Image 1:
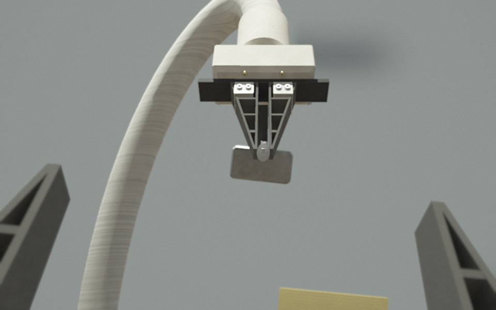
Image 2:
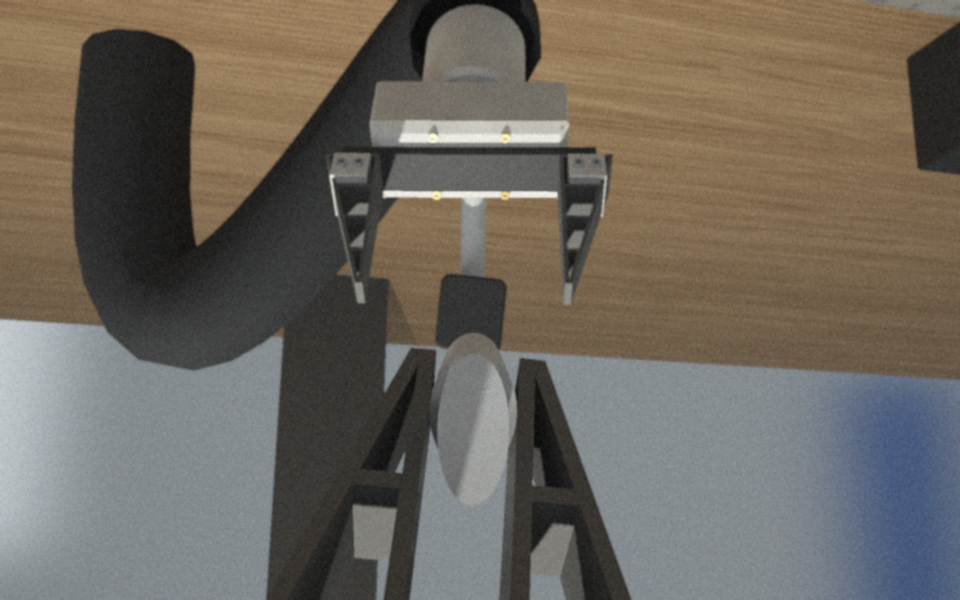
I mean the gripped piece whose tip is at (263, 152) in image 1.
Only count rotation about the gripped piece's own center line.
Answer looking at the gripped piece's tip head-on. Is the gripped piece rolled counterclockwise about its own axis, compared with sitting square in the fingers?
no
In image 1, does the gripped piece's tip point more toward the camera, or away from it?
toward
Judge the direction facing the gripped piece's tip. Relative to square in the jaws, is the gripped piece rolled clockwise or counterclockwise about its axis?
clockwise
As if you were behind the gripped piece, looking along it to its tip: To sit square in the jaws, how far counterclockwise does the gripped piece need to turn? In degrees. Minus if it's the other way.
-4
